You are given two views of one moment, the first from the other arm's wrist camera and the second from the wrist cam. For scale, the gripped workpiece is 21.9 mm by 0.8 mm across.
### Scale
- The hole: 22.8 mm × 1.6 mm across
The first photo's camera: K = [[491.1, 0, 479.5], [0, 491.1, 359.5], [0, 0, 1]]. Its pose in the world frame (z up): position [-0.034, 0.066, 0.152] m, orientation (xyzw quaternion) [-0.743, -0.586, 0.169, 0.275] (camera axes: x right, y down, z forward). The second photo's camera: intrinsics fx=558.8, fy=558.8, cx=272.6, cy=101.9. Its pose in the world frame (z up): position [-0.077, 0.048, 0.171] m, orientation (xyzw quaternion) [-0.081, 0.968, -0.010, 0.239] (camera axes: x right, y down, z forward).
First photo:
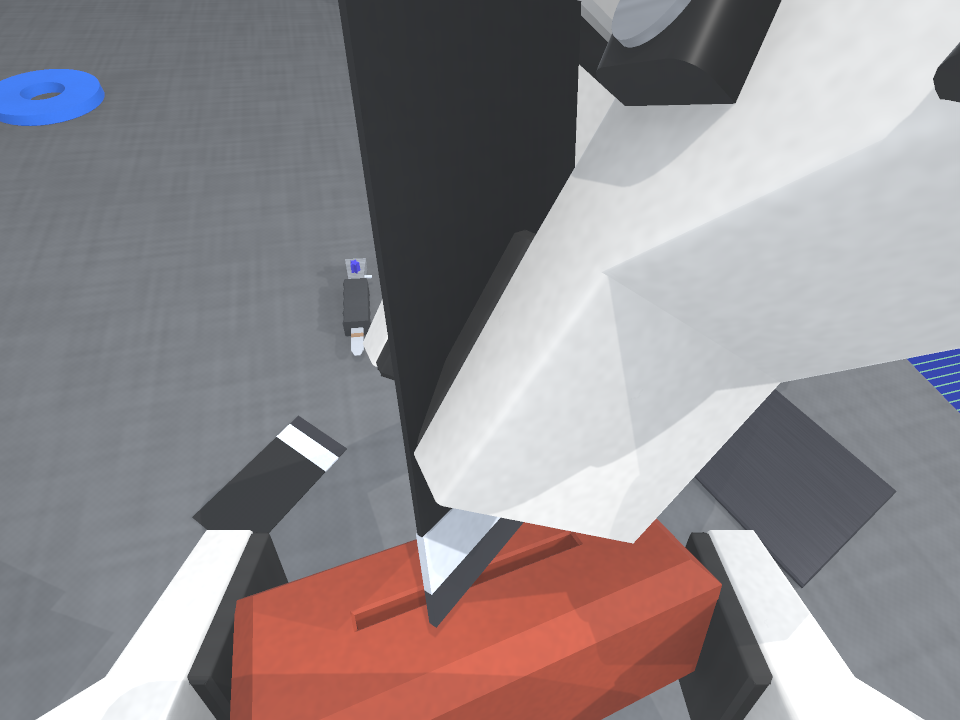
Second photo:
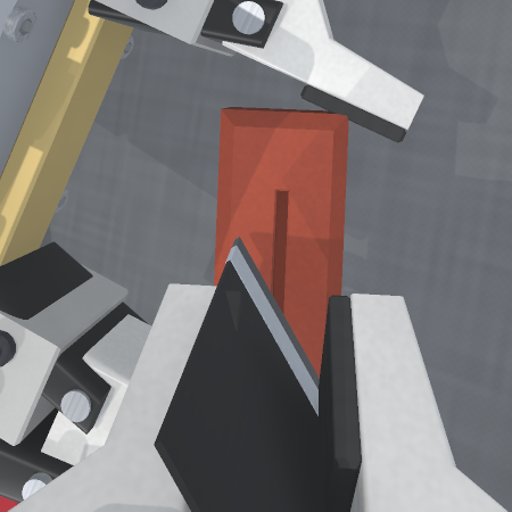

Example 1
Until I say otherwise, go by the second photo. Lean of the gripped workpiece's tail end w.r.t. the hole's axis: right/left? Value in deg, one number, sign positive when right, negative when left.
0
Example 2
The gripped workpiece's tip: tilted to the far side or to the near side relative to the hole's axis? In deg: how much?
0 deg
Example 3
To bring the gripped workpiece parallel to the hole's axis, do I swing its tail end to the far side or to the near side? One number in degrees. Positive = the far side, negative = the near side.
0
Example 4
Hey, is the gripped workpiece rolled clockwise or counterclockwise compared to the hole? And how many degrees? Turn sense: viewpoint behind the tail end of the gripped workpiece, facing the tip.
Counterclockwise, 32 deg
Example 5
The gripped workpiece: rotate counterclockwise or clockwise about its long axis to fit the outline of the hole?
Clockwise
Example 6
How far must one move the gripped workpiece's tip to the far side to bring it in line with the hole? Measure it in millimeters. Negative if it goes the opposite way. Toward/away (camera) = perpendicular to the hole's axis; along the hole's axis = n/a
-3.8
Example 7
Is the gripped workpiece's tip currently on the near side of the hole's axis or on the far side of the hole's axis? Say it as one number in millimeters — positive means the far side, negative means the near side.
3.8
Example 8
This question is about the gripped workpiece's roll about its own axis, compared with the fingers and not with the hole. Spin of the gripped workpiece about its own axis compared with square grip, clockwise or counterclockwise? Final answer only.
Counterclockwise
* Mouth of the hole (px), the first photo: (473, 575)
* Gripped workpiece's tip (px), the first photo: (507, 536)
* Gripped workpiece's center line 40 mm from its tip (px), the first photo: (492, 45)
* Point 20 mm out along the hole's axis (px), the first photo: (459, 401)
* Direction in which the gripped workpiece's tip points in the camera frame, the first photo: [0.05, 0.88, 0.46]
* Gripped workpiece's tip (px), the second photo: (278, 311)
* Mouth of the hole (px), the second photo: (279, 273)
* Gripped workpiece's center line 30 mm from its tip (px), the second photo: (267, 461)
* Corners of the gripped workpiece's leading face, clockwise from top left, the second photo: (235, 240), (240, 238), (321, 381), (316, 384)
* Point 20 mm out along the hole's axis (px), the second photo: (274, 337)
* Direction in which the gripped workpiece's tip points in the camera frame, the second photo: [0.04, -0.01, 1.00]
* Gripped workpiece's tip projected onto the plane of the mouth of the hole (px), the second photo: (279, 301)
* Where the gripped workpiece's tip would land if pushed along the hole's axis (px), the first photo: (508, 561)
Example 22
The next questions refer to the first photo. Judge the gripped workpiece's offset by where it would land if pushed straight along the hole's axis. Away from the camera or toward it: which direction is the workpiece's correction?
Toward the camera.
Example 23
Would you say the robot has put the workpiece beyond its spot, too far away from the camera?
Yes
